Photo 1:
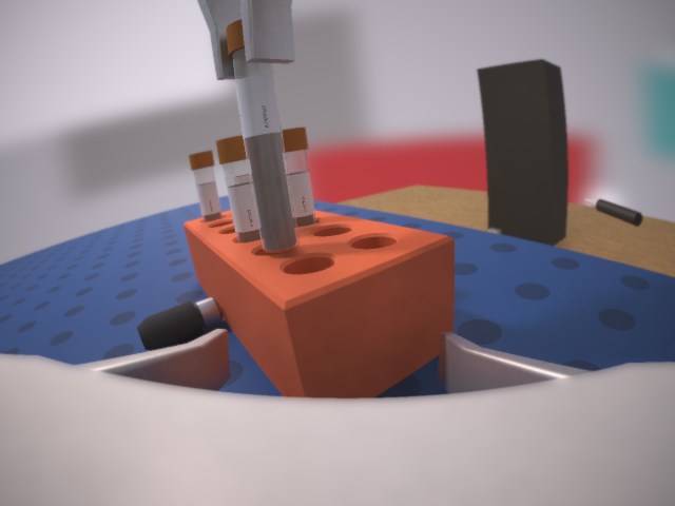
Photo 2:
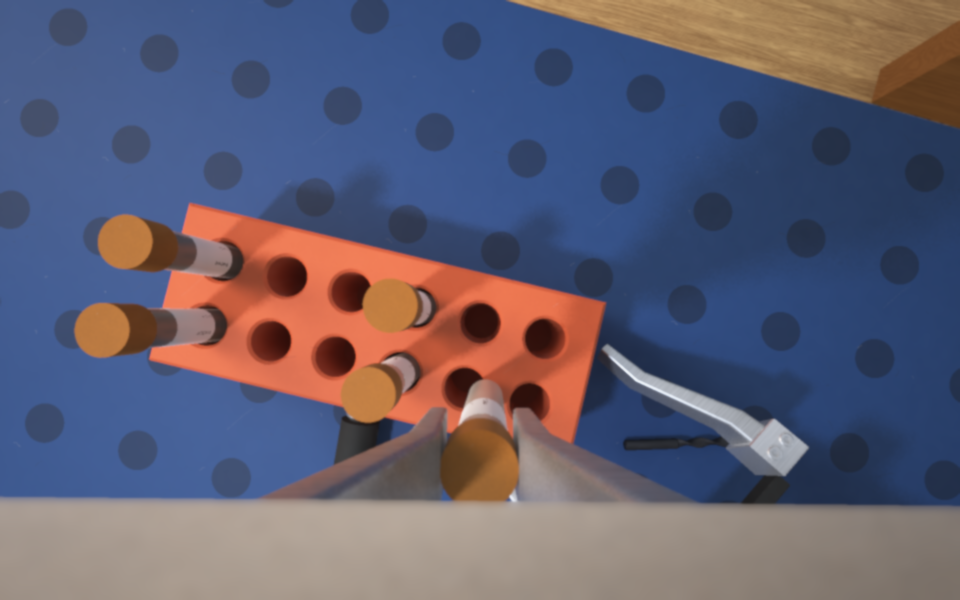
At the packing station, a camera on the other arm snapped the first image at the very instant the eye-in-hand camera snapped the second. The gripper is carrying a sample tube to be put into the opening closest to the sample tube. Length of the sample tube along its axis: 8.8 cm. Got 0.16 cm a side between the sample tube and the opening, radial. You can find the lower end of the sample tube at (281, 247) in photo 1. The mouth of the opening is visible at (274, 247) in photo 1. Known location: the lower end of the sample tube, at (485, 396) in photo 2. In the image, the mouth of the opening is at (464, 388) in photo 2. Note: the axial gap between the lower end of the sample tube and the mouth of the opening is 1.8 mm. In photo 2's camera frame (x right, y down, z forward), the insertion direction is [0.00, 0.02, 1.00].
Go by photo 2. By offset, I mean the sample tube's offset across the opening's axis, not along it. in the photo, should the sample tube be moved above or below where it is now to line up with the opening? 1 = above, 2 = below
1
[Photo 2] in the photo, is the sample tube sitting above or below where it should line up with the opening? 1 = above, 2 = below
2
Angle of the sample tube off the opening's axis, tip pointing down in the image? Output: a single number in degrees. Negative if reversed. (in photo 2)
1
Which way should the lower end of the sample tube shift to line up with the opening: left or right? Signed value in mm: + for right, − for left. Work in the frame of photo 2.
-8.9
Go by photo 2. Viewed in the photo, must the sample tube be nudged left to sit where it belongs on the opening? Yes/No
Yes
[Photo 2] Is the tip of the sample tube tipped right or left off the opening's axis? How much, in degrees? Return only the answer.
Right, 1°
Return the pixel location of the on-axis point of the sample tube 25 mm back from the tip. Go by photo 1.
(270, 184)
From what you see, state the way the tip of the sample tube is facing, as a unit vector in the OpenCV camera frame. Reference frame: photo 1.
[0.13, 0.95, 0.30]
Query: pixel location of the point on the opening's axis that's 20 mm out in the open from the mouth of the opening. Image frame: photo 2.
(462, 397)
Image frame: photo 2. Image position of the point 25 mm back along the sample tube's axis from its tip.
(484, 408)
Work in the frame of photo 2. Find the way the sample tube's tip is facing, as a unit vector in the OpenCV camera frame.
[0.02, 0.04, 1.00]
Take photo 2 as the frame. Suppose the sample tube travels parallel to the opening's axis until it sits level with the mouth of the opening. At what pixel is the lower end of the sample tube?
(485, 395)
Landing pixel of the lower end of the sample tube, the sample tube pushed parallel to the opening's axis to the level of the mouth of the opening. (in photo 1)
(282, 252)
